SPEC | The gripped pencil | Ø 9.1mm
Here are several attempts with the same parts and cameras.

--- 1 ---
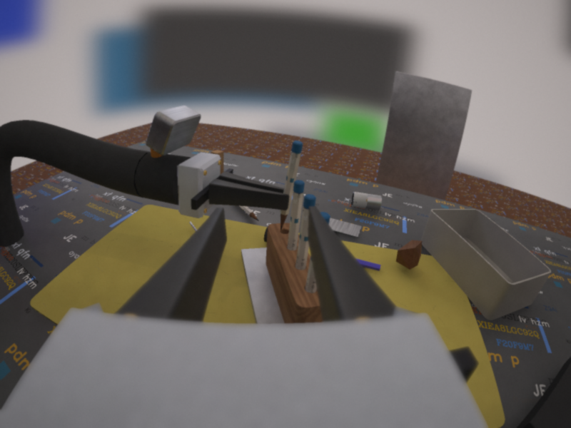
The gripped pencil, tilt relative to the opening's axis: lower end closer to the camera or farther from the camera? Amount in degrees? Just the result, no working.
farther, 5.8 deg
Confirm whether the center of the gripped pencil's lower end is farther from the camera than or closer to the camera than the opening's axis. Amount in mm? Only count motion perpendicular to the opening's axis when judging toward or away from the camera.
closer, 0.3 mm
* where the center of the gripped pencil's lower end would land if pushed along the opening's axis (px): (280, 230)

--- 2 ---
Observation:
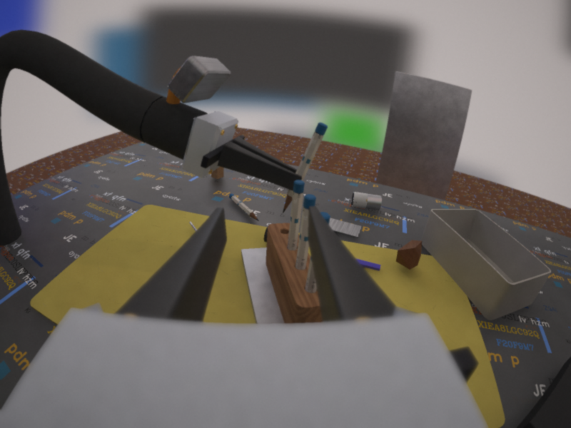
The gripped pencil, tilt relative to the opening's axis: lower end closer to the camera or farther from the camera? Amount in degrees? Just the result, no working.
farther, 1.6 deg
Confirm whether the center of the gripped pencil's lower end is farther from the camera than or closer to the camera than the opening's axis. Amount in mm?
closer, 2.5 mm
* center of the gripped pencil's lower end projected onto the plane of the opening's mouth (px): (281, 232)

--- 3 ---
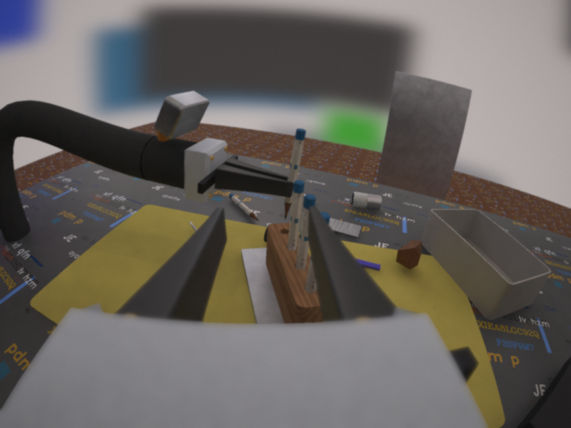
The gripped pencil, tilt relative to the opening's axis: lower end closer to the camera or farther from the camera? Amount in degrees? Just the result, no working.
farther, 1.4 deg
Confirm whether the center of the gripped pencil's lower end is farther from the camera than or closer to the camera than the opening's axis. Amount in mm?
farther, 8.4 mm
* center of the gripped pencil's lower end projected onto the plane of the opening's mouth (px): (284, 226)

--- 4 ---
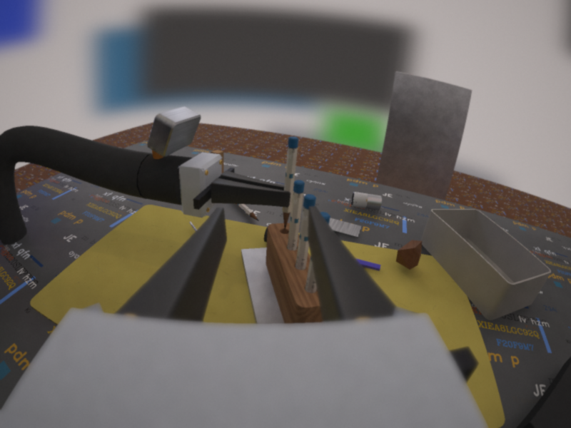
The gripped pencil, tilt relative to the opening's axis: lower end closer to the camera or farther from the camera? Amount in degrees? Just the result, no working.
0.0 deg
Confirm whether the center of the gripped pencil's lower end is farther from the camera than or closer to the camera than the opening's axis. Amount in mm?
0.0 mm
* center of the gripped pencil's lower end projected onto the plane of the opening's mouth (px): (284, 231)

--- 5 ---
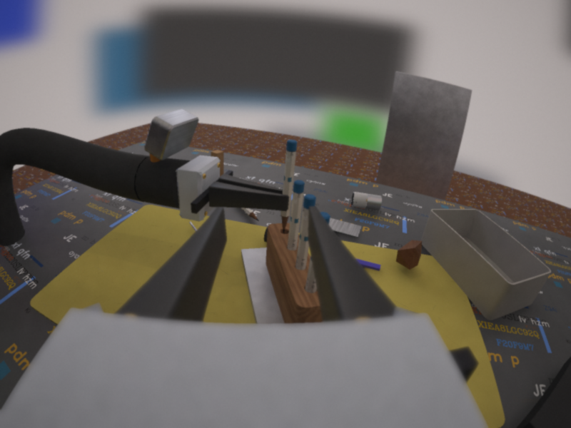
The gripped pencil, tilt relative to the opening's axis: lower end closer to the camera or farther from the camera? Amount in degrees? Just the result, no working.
closer, 0.1 deg
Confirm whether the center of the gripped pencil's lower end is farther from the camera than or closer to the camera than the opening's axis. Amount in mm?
closer, 4.4 mm
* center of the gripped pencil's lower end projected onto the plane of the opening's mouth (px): (283, 233)

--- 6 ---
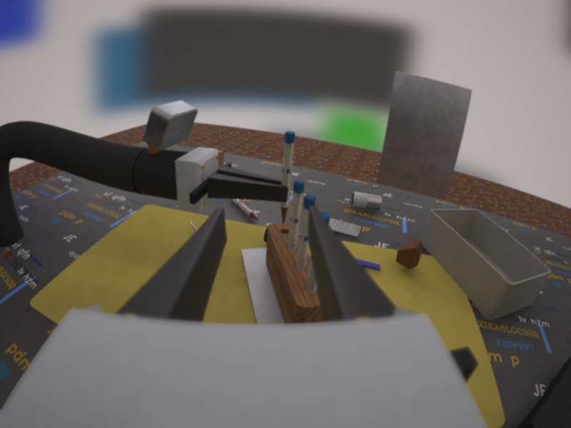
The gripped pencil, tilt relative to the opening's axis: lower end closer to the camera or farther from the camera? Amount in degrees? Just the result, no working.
farther, 4.3 deg
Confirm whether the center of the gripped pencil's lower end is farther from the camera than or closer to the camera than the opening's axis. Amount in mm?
farther, 0.7 mm
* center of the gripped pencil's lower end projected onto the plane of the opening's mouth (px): (282, 230)

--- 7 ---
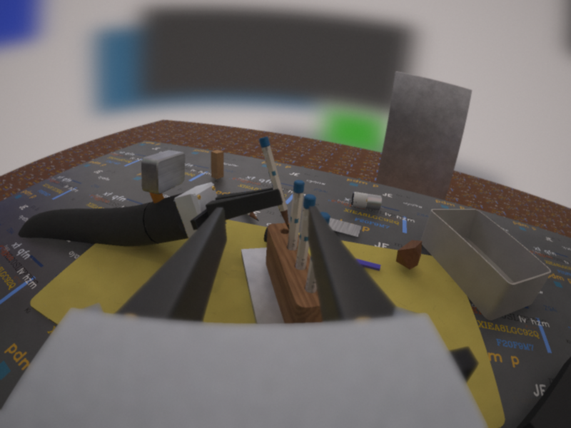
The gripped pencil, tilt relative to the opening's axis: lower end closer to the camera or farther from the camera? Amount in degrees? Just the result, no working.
closer, 10.2 deg
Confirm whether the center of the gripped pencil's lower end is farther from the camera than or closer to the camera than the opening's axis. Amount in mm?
closer, 1.8 mm
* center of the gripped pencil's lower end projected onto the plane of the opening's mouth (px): (288, 232)

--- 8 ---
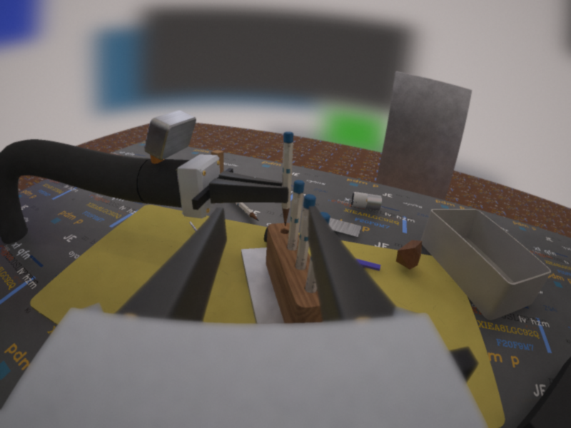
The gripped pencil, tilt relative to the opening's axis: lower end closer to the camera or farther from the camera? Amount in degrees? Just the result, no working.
closer, 2.0 deg
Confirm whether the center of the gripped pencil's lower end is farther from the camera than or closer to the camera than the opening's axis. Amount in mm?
0.0 mm
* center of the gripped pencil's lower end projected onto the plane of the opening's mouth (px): (284, 231)
